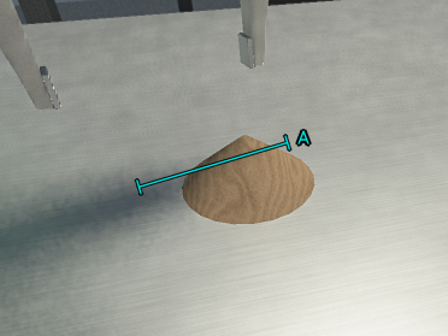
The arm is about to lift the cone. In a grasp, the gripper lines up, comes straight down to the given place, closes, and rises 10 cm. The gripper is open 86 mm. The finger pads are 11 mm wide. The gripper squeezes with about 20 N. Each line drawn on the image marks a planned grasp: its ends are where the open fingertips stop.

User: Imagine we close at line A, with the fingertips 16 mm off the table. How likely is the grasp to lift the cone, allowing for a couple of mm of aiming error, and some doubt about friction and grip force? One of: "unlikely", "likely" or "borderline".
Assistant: unlikely
